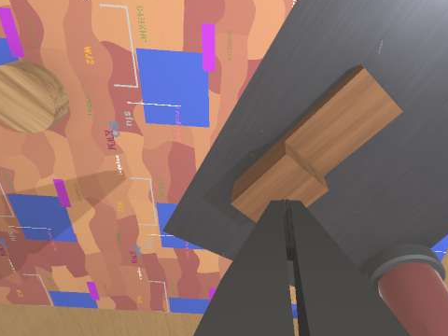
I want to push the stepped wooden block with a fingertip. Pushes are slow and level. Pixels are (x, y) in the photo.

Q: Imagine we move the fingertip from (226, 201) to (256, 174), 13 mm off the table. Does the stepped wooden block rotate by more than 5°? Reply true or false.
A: true
